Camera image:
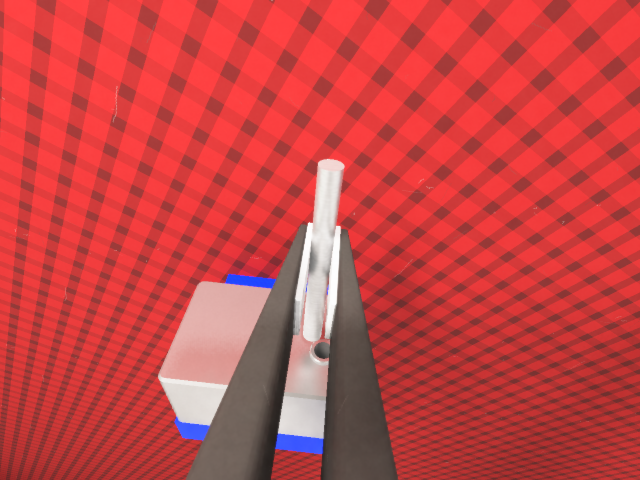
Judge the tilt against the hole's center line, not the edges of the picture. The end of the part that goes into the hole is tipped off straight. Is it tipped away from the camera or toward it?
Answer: toward
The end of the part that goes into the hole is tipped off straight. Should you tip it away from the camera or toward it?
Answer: away
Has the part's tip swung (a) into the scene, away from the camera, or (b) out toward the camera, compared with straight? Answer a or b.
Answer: b
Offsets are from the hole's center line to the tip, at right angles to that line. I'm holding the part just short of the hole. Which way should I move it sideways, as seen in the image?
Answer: Right.
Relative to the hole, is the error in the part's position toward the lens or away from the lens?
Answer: Away from the lens
